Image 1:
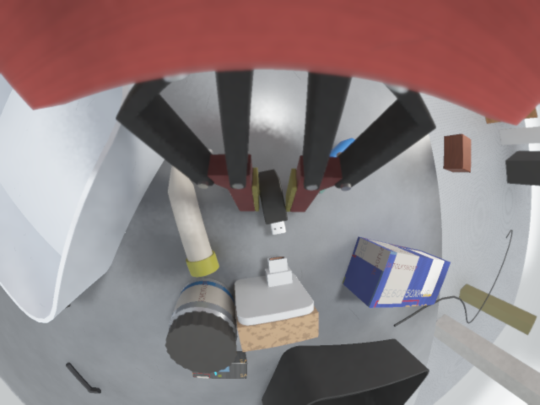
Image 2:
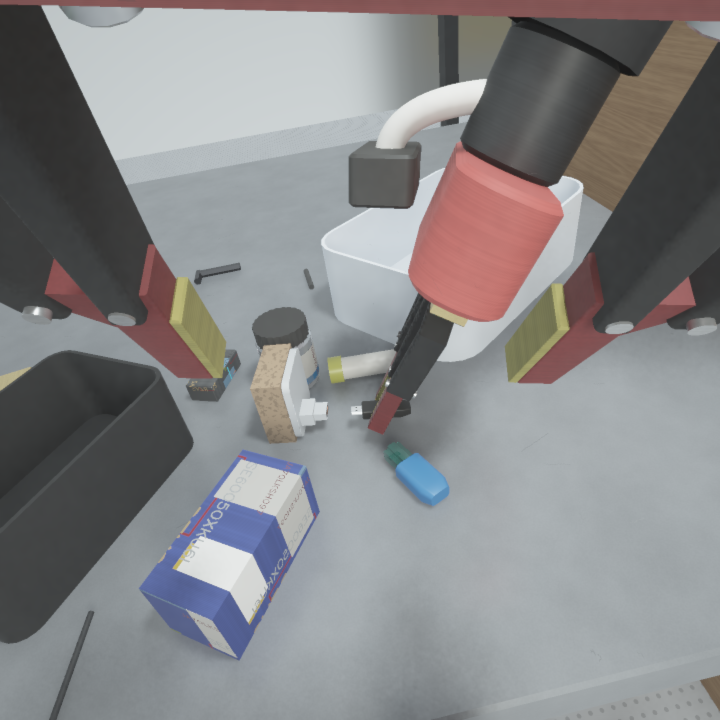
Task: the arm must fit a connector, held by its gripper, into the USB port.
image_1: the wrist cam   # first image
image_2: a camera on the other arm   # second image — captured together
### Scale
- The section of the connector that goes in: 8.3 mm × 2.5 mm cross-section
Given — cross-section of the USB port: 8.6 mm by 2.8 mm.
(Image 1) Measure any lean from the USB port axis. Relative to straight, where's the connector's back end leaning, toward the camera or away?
It's leaning away from the camera.
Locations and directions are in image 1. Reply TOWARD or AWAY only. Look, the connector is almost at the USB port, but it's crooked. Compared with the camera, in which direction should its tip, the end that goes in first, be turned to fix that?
AWAY
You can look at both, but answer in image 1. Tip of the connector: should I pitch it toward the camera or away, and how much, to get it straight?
Away, 4°
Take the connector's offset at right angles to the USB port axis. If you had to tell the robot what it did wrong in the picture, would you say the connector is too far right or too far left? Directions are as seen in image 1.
I'd say it's too far right.
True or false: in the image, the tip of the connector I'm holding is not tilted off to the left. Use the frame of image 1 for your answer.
True
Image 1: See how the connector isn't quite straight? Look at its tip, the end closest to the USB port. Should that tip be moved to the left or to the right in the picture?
Left
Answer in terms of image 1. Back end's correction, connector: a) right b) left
a
